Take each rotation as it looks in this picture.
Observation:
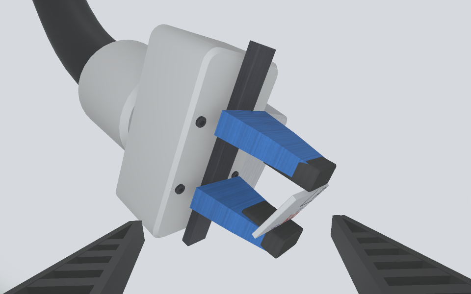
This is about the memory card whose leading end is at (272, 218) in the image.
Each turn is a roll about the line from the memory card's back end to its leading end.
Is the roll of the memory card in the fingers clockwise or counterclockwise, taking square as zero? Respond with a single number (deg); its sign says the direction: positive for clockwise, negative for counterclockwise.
18
